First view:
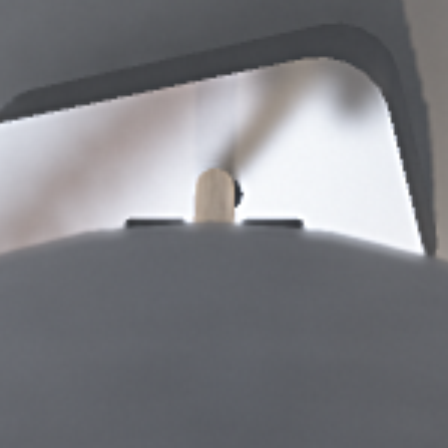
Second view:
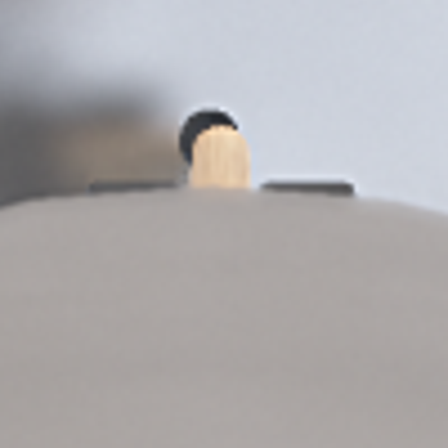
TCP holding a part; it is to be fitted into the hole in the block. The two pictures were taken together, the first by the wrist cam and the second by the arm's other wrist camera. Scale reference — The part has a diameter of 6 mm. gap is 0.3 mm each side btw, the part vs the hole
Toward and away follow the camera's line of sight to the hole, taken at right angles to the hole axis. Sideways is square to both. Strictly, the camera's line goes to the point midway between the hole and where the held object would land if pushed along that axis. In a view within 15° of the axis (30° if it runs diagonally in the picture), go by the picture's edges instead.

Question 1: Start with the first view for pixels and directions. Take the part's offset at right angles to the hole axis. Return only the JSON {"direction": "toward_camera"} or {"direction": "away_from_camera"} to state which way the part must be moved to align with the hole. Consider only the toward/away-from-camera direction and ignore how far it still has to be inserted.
{"direction": "away_from_camera"}
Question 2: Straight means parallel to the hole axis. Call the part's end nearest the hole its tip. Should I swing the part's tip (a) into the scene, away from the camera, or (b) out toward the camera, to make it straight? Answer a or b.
b
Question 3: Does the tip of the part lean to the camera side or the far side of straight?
It leans to the far side, by 15°.
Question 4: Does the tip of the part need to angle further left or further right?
Further right
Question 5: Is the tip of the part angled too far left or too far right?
Too far left
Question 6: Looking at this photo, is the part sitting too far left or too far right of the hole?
It's sitting too far left.
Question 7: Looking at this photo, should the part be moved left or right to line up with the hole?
It should be moved right.
